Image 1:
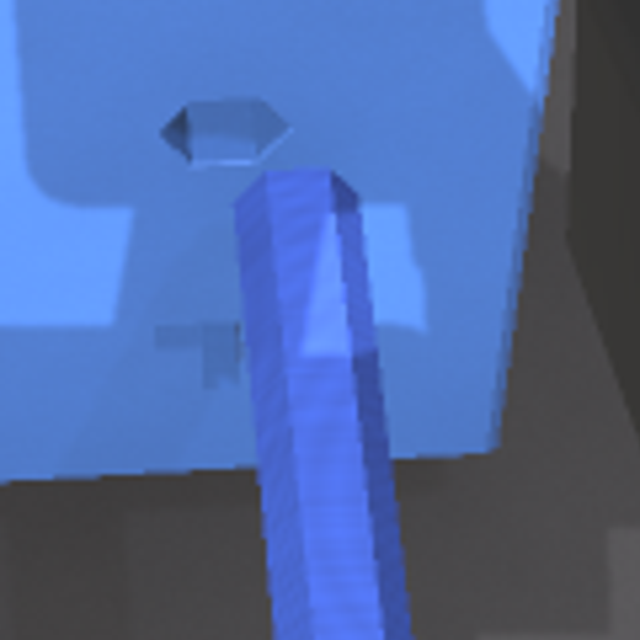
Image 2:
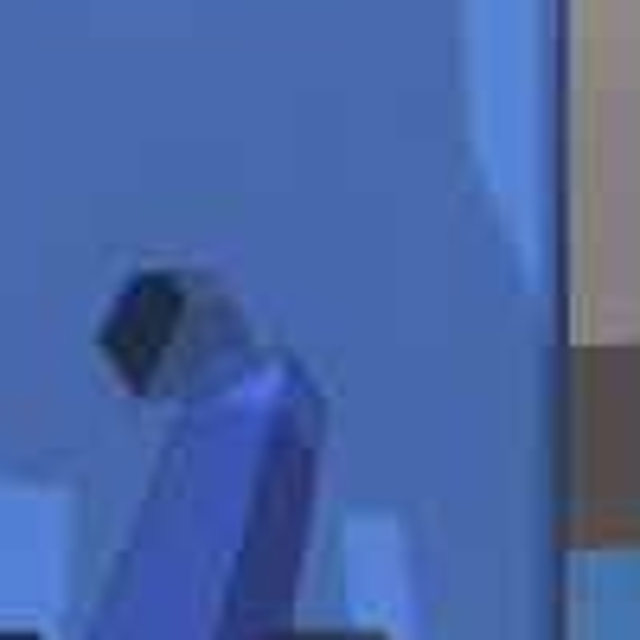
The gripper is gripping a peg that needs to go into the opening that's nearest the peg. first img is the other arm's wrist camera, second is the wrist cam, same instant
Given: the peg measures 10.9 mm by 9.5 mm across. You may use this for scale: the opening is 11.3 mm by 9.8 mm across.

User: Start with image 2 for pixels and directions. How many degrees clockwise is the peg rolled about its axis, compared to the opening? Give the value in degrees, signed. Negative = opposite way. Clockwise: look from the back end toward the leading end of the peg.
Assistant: 0
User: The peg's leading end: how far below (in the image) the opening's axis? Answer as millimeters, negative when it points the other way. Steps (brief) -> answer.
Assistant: Leading end at (253, 413), opening at (175, 340)
Gap along the axis ≈ 4.3 mm
Pushed straight in, it lands at (257, 400)
Its miss has a component of 59.7 px toward the bottom of the picture
Scale that way ≈ 13.41 px/mm
Offset = 59.7 / 13.41 = 4.5 mm
Answer: 4.5
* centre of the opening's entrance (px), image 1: (224, 133)
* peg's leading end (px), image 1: (296, 199)
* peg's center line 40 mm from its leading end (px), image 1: (341, 616)
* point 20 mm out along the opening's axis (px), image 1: (242, 334)
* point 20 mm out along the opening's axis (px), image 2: (147, 402)
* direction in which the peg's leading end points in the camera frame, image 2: [0.00, -0.31, 0.95]
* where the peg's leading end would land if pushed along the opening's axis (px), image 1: (291, 157)
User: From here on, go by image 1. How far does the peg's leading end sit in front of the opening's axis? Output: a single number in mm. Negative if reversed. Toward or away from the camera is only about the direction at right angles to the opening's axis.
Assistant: -4.9
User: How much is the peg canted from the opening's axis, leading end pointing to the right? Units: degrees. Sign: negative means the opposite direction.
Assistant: 0
